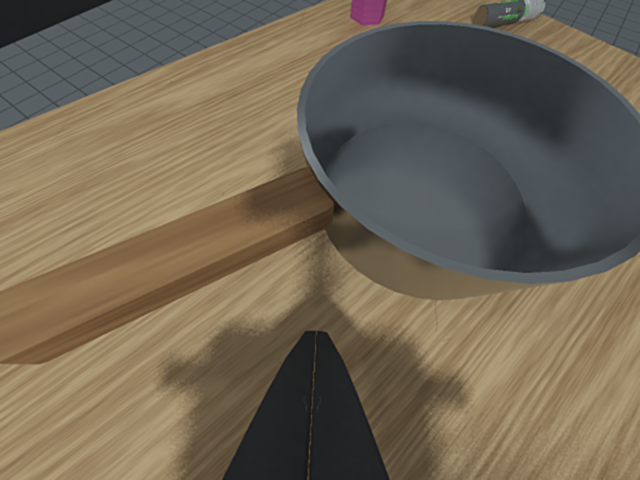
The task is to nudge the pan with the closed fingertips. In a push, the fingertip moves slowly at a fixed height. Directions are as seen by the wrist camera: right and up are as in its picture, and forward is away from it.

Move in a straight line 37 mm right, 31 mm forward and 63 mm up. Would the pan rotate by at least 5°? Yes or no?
Yes

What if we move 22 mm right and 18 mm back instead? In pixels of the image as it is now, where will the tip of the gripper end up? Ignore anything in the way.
(381, 356)
